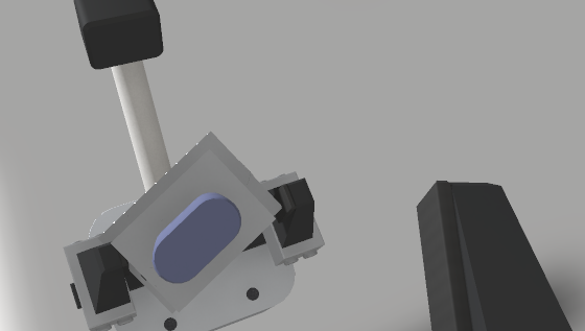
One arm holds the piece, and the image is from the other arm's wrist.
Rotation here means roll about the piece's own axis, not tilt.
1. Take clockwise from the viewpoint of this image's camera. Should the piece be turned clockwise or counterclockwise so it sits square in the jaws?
clockwise

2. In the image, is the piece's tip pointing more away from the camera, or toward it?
toward

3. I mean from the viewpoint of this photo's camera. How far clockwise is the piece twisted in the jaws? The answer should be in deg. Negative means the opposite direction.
-26

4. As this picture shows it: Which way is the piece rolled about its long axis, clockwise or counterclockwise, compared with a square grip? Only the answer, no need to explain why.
counterclockwise

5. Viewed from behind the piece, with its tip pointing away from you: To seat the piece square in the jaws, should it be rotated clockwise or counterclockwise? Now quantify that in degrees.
counterclockwise, 26 degrees
